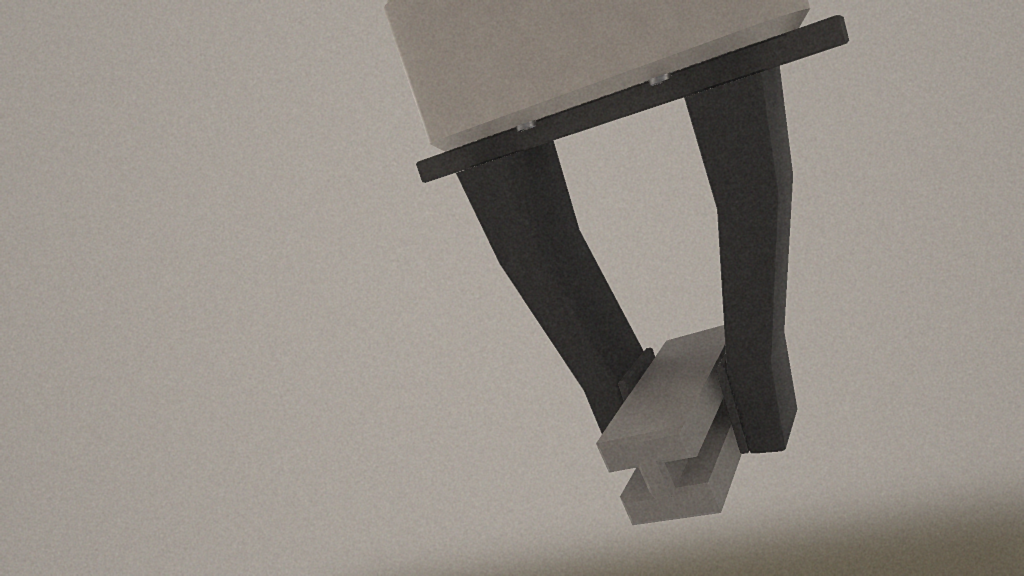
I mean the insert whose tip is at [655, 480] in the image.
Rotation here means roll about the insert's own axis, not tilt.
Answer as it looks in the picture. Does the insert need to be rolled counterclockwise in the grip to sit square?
No
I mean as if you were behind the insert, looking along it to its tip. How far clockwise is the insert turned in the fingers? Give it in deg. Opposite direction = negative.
+5.7
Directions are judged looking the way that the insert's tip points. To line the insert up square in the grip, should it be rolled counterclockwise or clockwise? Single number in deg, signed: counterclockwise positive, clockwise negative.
+5.7
